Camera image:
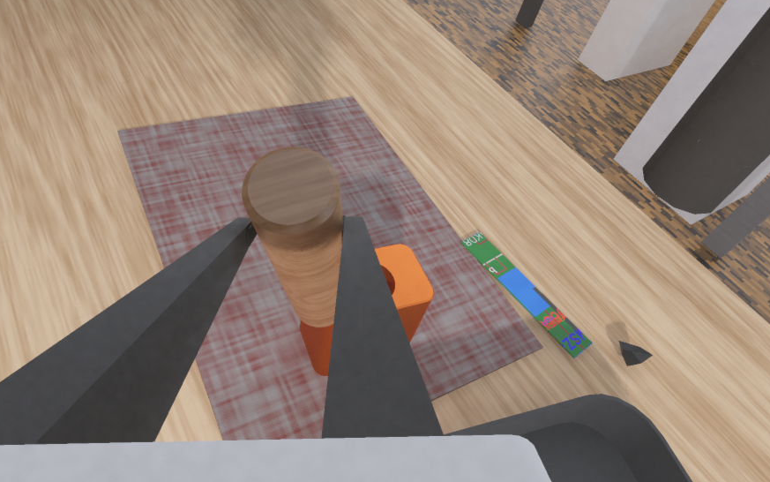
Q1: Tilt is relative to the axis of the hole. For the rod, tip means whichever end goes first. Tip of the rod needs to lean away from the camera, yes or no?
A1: No

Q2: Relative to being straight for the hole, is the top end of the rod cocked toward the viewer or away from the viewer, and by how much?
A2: Toward the viewer, 21°

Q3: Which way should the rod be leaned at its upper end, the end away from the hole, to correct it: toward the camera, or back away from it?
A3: Back away from it

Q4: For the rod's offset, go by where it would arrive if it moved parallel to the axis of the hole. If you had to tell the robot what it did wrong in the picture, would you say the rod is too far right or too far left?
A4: I'd say it's too far left.

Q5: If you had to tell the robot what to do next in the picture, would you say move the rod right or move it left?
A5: I'd say move it right.

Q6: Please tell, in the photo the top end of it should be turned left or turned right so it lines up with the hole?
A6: right

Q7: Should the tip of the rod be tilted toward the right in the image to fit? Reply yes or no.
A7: no

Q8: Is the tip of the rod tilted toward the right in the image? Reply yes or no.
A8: yes

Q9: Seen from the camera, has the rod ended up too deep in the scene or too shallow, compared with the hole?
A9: Too shallow

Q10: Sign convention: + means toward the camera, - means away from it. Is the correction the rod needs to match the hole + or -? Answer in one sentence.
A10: The correction is -.
